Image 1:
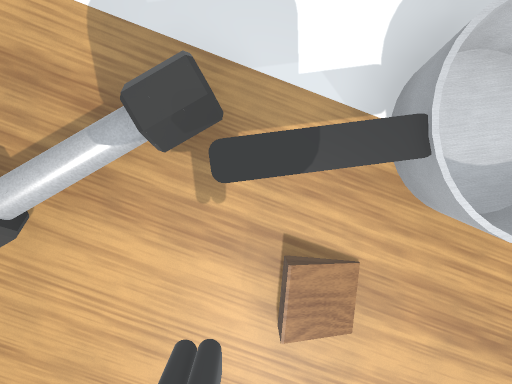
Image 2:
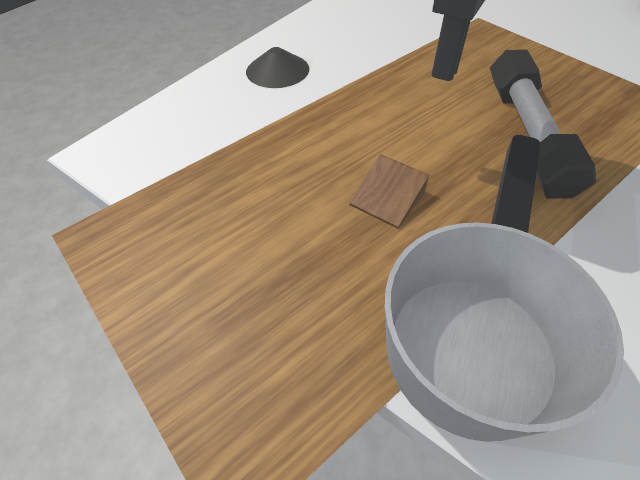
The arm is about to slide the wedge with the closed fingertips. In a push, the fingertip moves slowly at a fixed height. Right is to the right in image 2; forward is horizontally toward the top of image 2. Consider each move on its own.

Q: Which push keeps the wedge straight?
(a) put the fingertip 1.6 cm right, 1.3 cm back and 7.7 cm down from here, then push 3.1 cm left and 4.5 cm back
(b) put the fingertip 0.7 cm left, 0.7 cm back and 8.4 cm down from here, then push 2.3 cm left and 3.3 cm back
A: (b)
